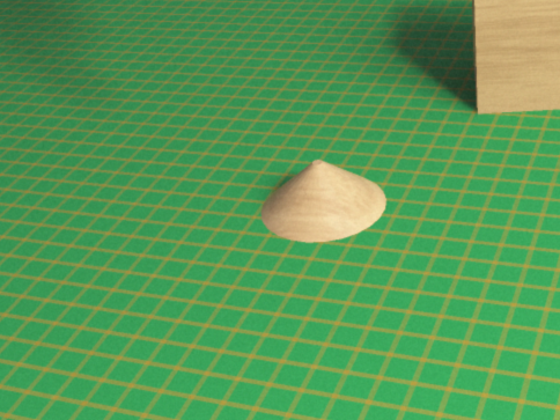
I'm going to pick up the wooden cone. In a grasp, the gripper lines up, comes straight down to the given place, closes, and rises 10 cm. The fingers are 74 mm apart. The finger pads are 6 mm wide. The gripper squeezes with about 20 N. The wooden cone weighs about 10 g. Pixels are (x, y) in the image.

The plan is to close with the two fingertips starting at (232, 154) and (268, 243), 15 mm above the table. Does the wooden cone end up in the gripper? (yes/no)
no
